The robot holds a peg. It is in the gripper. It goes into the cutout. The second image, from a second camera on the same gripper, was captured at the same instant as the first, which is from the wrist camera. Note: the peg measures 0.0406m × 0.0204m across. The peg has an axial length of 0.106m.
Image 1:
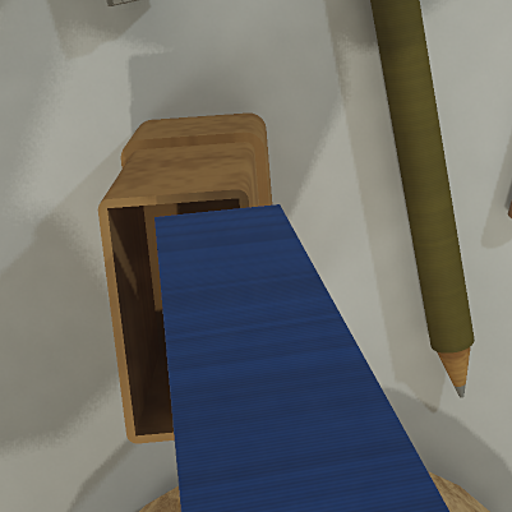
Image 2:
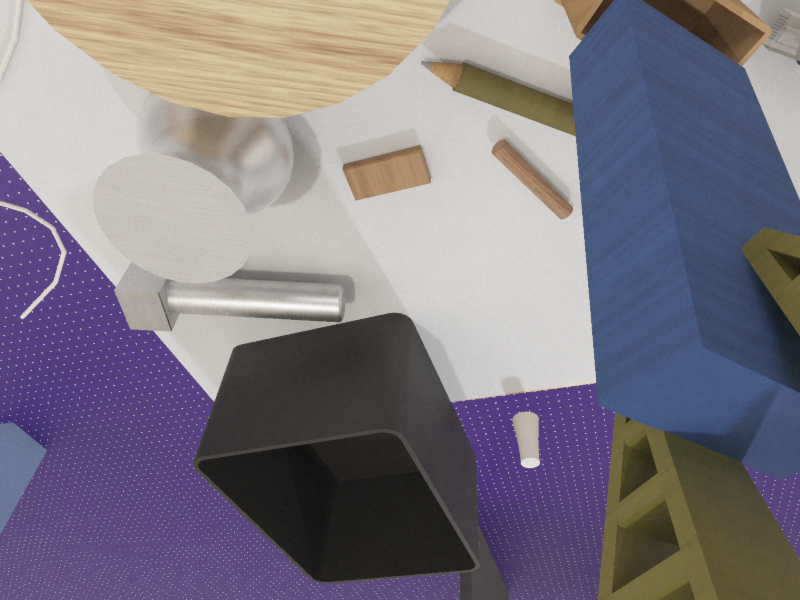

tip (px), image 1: [226, 325]
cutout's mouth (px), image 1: [186, 320]
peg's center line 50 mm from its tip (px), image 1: [268, 495]
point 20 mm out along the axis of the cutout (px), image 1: [172, 374]
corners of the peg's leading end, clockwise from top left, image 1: [154, 217], [279, 204], [292, 425], [174, 443]
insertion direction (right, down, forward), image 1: [-0.08, -0.23, 0.97]
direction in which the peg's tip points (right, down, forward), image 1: [-0.24, -0.22, 0.95]
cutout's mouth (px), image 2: [672, 32]
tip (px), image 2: [655, 62]
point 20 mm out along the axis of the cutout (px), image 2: [694, 63]
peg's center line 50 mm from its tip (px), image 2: [687, 186]
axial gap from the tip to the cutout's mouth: 4 mm
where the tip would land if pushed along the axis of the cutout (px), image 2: [652, 56]
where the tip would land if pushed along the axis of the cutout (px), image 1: [227, 317]

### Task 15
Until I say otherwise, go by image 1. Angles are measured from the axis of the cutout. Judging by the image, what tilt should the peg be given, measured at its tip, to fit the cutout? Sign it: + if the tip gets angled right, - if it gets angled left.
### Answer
9°

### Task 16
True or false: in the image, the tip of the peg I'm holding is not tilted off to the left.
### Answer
False

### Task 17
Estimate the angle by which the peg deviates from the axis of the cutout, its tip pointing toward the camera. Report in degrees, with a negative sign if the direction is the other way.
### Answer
-2

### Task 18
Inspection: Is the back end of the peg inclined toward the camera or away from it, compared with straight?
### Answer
The back end is inclined 2° toward the camera.

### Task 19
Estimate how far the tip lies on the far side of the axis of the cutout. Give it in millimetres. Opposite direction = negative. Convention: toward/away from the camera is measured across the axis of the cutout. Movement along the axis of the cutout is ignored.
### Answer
-2

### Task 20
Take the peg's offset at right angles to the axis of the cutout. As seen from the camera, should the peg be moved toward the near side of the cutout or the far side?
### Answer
far

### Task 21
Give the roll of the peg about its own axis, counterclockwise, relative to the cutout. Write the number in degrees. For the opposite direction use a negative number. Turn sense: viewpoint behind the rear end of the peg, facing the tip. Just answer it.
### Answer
-1

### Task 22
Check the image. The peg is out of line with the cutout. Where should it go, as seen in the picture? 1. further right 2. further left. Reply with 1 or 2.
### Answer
2

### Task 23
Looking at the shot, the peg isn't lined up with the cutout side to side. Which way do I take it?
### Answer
Left
